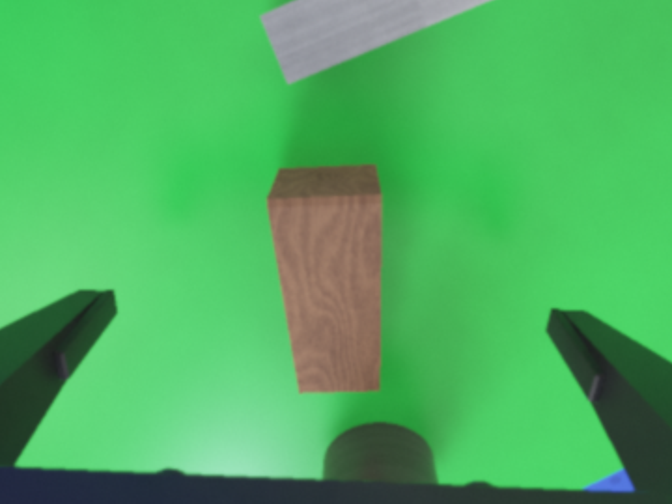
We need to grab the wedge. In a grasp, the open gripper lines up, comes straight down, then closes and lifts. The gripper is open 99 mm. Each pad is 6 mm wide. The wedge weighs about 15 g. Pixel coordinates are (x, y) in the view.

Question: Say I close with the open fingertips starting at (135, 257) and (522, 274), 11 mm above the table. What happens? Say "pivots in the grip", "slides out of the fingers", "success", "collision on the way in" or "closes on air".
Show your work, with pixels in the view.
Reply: Way in: clear.
The fingers overlap it by 8 mm from their tips.
Width at the pads: 25 mm
Once gripped, the pads press on it about 5° from head-on.
Weight: about 15 g
Center of mass: (331, 271), 3 mm horizontally from the middle of where it's gripped
The pads can hold that.
Answer: success
